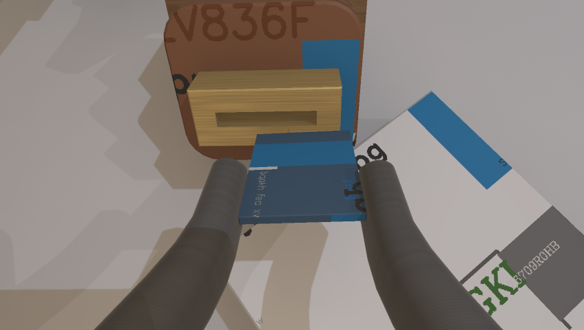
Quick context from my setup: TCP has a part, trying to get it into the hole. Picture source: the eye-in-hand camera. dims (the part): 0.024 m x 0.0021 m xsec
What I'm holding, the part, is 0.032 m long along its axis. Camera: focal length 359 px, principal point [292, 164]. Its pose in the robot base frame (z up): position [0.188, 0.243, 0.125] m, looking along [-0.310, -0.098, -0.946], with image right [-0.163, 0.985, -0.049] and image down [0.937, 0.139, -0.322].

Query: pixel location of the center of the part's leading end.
[303, 135]

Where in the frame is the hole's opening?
[266, 119]

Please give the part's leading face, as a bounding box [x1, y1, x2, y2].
[257, 129, 349, 140]

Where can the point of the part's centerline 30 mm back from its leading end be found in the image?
[302, 212]

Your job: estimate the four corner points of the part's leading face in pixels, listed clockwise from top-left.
[257, 133], [349, 129], [349, 136], [258, 140]

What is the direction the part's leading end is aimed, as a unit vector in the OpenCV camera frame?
[0.03, -0.56, 0.83]

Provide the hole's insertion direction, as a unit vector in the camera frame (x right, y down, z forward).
[0.03, -0.58, 0.81]

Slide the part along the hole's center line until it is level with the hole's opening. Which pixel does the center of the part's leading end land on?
[303, 132]

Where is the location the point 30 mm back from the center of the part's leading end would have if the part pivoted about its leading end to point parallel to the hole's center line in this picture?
[302, 214]

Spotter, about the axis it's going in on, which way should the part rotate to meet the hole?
Clockwise

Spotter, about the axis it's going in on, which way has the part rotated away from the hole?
Counterclockwise

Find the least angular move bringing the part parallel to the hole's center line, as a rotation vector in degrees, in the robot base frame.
[0, 1, 0]

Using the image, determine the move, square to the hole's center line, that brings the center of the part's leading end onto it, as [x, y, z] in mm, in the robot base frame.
[-0.8, -9.8, 3.3]

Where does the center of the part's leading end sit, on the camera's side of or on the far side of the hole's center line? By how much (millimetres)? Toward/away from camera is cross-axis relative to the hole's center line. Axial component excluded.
Far side, 3 mm

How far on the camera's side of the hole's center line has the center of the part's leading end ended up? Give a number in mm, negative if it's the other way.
-3

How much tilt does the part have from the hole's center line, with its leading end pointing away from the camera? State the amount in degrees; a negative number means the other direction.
+1

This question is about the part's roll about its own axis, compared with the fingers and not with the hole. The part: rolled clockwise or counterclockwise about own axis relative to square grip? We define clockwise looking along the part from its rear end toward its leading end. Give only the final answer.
Counterclockwise

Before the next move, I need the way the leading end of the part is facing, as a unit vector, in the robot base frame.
[-0.79, -0.13, -0.60]
